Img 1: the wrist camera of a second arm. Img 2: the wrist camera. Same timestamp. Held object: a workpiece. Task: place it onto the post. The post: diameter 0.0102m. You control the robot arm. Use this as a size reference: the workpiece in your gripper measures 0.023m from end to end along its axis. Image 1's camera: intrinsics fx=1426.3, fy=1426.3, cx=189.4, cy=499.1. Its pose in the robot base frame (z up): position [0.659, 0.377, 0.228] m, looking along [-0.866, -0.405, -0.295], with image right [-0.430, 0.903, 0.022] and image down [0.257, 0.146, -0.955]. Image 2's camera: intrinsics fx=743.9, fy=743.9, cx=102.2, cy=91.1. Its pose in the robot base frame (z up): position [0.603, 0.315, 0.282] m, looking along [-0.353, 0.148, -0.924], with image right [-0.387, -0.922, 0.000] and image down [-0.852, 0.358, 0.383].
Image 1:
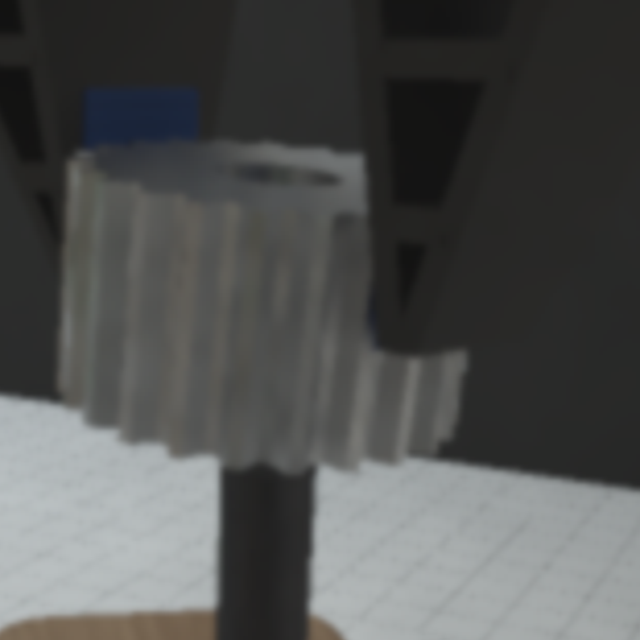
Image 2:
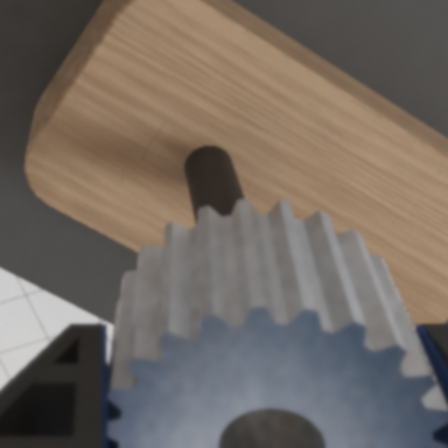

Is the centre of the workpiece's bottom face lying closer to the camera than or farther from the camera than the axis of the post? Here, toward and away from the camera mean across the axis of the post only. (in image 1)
Closer
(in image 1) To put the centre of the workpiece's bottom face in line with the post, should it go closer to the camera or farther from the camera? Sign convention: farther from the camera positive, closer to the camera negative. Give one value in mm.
+1.6
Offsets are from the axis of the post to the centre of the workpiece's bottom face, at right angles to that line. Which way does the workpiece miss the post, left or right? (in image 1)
left
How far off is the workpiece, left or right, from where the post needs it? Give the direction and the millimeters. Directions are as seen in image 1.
1.5 mm left
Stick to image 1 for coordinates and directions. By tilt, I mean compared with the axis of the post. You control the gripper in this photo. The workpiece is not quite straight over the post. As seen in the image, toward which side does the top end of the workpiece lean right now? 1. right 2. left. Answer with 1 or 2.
1
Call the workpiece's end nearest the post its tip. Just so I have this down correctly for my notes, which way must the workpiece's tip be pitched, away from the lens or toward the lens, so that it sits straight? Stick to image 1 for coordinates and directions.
Toward
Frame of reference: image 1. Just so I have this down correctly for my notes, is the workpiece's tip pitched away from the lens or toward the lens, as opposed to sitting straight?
Away
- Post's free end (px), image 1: (268, 465)
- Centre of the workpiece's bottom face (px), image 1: (256, 401)
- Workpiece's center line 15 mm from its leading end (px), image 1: (271, 256)
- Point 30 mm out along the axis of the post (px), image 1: (280, 172)
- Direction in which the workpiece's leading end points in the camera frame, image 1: [-0.08, 0.92, 0.38]
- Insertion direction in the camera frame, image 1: [-0.02, 0.96, 0.29]
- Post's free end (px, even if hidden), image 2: (245, 301)
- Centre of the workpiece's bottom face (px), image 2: (254, 320)
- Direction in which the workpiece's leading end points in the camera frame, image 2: [0.10, -0.37, 0.92]
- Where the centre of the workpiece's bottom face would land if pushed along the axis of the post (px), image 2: (246, 289)
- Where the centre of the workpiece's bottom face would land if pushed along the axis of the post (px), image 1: (253, 468)
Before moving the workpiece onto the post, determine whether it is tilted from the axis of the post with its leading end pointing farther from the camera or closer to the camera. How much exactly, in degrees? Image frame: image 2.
2.5° farther
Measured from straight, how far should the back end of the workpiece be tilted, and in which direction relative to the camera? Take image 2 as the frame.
2.5°, away from the camera
